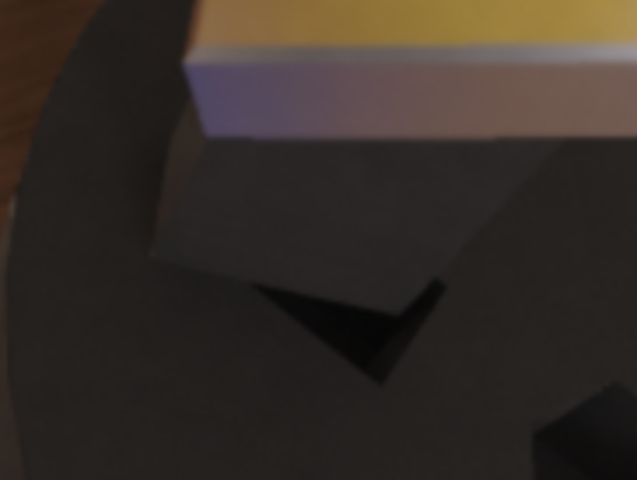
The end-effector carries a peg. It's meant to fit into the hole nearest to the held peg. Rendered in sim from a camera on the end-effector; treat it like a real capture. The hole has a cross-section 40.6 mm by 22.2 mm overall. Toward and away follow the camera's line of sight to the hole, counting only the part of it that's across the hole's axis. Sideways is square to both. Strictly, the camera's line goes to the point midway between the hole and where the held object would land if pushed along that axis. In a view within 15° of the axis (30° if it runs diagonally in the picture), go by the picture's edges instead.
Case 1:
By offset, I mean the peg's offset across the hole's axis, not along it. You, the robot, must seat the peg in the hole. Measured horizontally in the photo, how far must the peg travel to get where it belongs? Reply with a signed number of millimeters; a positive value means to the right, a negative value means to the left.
+5 mm
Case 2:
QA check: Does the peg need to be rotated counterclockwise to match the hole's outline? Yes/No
No
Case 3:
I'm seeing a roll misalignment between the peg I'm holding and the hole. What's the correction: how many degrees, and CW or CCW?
29° CW
